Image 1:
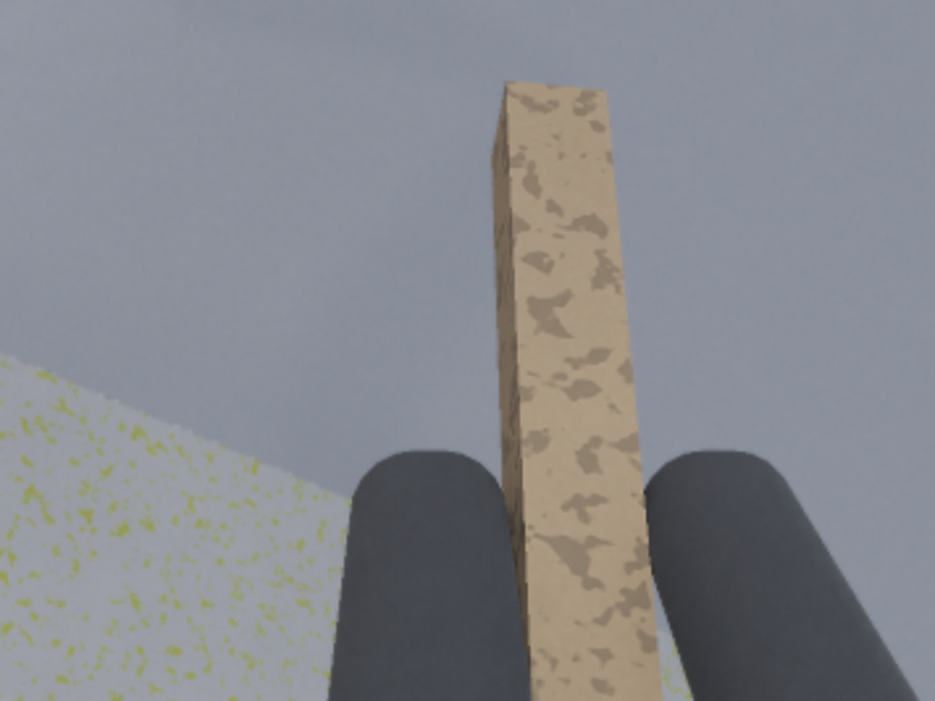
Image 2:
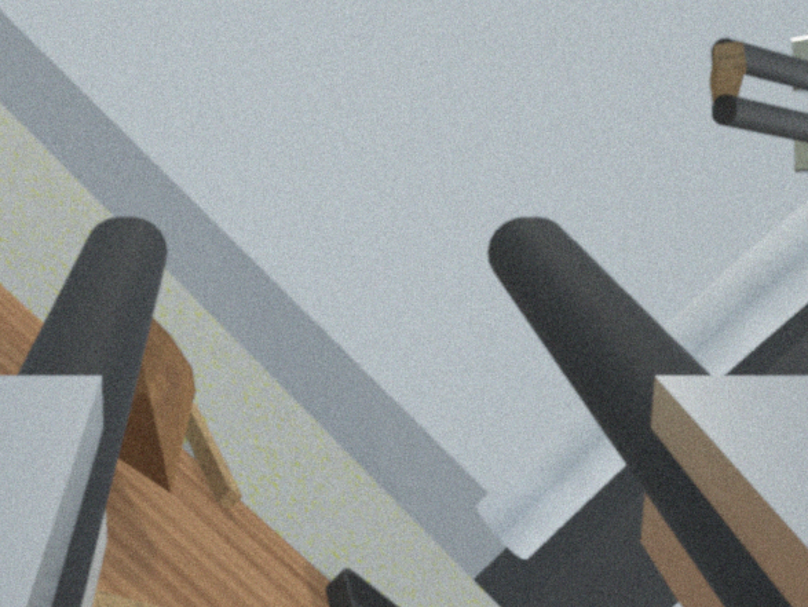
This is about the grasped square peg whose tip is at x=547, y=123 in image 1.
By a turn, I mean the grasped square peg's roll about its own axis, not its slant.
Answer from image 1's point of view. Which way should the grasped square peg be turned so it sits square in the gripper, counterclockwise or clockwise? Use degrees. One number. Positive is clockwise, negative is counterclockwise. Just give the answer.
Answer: -7
